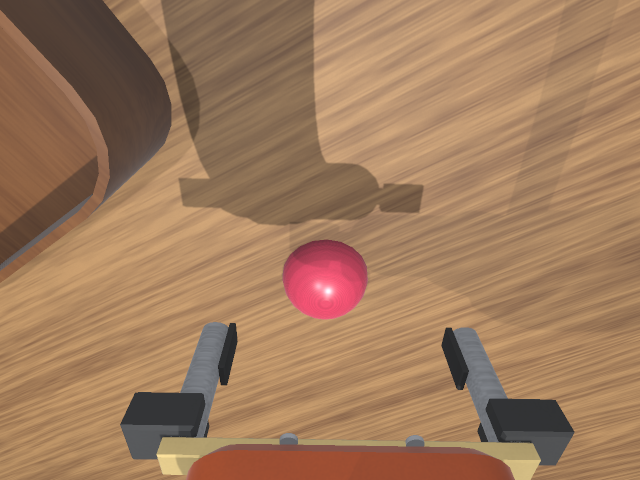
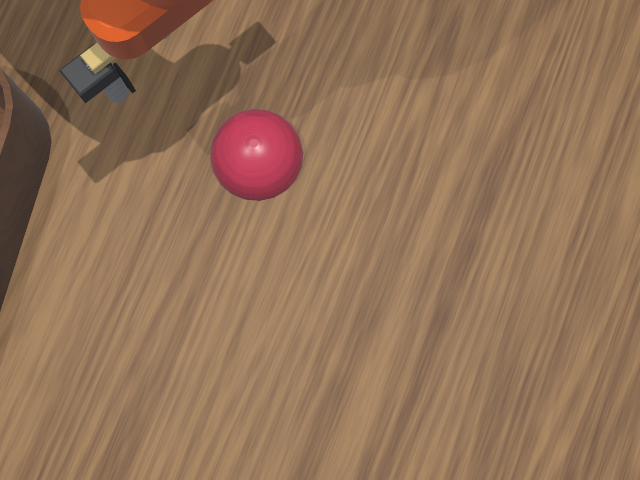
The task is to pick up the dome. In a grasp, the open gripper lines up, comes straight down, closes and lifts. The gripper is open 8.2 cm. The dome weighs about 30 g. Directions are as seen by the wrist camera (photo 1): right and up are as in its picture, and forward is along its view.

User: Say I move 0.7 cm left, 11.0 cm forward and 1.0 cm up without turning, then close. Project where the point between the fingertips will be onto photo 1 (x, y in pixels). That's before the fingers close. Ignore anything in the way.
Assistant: (321, 280)

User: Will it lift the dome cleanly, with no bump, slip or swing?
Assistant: Yes
